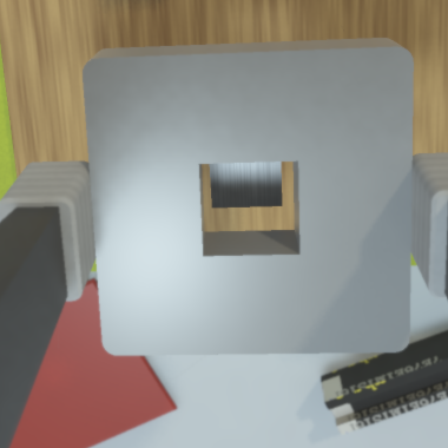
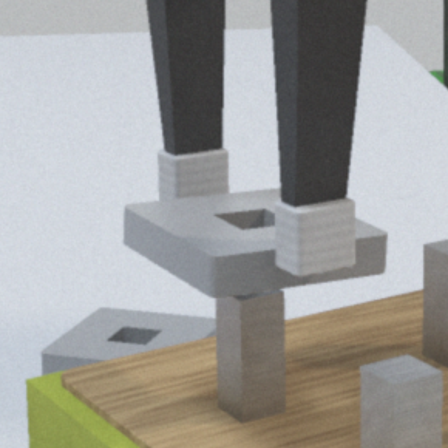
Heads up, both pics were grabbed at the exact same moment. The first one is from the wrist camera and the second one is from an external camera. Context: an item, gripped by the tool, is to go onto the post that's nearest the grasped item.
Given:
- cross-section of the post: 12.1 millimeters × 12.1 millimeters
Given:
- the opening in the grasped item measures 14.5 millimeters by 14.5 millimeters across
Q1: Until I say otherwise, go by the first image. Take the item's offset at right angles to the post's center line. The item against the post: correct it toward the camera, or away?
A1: away
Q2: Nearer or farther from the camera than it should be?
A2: nearer
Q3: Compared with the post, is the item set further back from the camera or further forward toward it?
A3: Further forward
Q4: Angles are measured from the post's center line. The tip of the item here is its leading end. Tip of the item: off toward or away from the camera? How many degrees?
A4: Away, 3.2°
